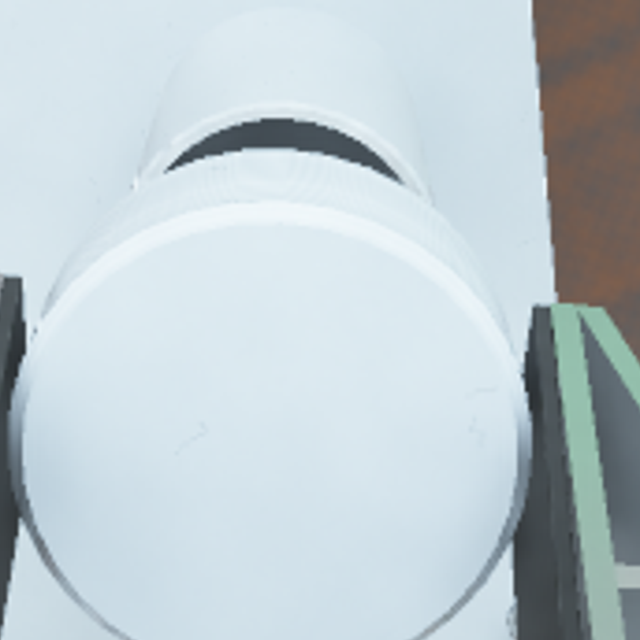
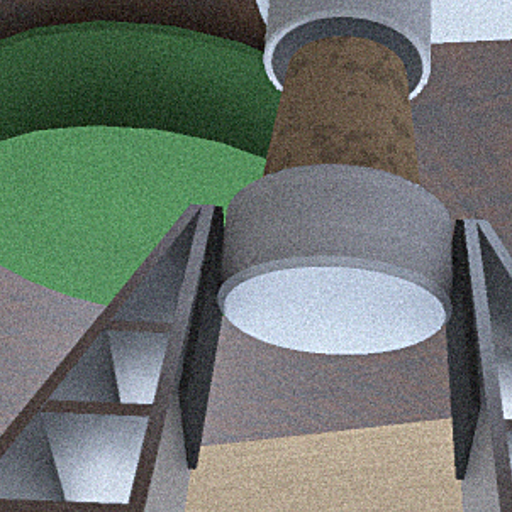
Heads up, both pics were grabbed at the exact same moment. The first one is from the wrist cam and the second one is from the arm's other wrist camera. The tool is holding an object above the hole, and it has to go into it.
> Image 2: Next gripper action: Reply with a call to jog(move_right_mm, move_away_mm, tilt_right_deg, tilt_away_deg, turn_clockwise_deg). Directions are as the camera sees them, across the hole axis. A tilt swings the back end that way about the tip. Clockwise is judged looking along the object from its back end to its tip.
jog(0.0, 0.0, 0, 0, 0)

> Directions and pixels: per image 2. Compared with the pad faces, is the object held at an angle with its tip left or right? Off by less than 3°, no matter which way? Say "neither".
neither
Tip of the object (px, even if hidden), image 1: (280, 268)
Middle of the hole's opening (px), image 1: (280, 263)
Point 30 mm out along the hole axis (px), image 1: (274, 392)
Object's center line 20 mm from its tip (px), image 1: (276, 349)
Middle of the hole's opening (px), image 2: (347, 68)
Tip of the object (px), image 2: (347, 75)
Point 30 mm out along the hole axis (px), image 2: (339, 236)
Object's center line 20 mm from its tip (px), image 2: (341, 184)
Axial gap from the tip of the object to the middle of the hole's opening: 1.3 mm
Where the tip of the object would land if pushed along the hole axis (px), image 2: (347, 68)
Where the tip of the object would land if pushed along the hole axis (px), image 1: (280, 263)
